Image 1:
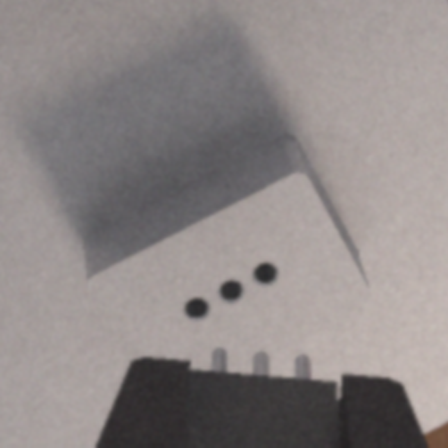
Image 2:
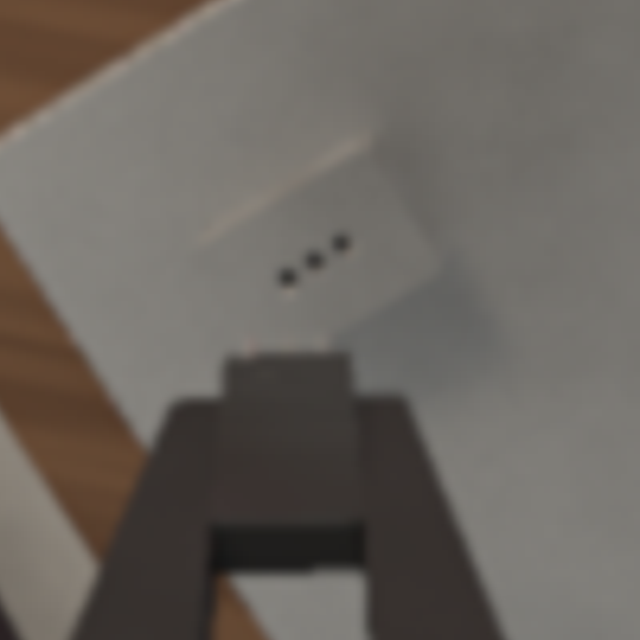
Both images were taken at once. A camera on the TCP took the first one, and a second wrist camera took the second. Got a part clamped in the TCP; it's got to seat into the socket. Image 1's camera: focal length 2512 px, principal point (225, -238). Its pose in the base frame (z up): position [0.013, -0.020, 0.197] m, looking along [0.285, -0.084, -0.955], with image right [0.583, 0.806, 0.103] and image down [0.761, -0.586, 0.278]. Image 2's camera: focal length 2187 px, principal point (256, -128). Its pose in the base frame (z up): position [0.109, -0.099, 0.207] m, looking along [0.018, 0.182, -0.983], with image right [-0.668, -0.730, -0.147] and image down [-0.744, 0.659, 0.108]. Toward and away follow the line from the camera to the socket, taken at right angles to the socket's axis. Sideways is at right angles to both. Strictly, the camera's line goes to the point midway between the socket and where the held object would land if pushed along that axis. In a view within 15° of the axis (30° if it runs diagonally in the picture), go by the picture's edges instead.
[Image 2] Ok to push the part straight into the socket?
Not yet. Tilt the part's tail end 9 deg left, pivoting on its tip. Turn it 32 deg counterclockwise, as seen from its tail end. Shift the part 2.0 mm towards the camera. Then guide it straight in.
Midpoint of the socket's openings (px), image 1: (231, 291)
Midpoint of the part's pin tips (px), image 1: (261, 358)
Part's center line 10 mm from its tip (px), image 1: (260, 432)
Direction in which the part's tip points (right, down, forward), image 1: [0.02, -0.19, 0.98]
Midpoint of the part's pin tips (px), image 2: (288, 340)
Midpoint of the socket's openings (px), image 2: (314, 262)
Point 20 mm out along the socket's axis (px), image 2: (278, 348)
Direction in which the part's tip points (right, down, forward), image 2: [0.02, -0.19, 0.98]
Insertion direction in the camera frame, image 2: [0.15, -0.11, 0.98]
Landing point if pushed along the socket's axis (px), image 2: (310, 288)
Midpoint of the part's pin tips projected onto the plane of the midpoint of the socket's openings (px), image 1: (239, 263)
